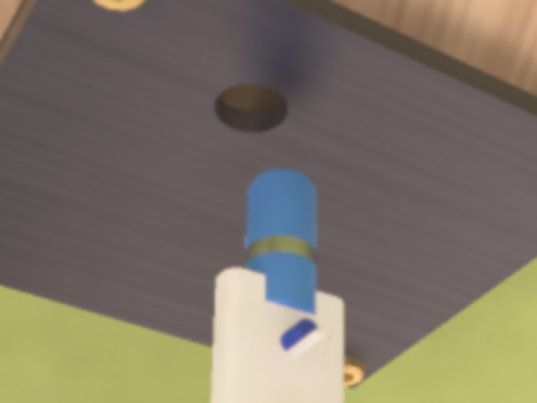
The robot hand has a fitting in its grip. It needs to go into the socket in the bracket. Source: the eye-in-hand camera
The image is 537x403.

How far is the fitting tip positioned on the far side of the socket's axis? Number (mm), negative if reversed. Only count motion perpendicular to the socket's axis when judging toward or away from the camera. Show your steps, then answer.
Tip at (282, 186), socket at (251, 108)
Gap along the axis ≈ 7.2 mm
Pushed straight in, it lands at (283, 136)
Its miss has a component of 26.2 px farther from the camera
Scale that way ≈ 5.72 px/mm
Offset = 26.2 / 5.72 = 4.6 mm
Final answer: 4.6

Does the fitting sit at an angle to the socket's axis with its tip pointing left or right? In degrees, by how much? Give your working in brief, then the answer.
Tip at (282, 186)
20 mm back along its center line: (279, 344)
If it were straight, that would be at (279, 339)
The difference has a component of 0.6 px right
At about 9.47 px/mm, that's 0.6 / 9.47 = 0.1 mm
Its rear end leans asin(0.1 / 20) = 0° that way
Final answer: 0 degrees

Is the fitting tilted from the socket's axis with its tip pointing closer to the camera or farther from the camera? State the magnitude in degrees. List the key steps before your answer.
Tip at (282, 186)
20 mm back along its center line: (279, 344)
If it were straight, that would be at (279, 339)
The difference has a component of 4.9 px farther from the camera
At about 4.7 px/mm, that's 4.9 / 4.7 = 1.0 mm
Its rear end leans asin(1.0 / 20) = 3° that way, so its tip points closer to the camera
Final answer: 3 degrees closer
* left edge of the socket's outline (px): (214, 107)
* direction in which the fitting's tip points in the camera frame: [0.00, -0.90, 0.43]
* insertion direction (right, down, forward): [0.00, -0.88, 0.48]
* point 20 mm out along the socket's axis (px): (245, 256)
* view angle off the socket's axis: 49 degrees
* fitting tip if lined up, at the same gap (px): (249, 159)
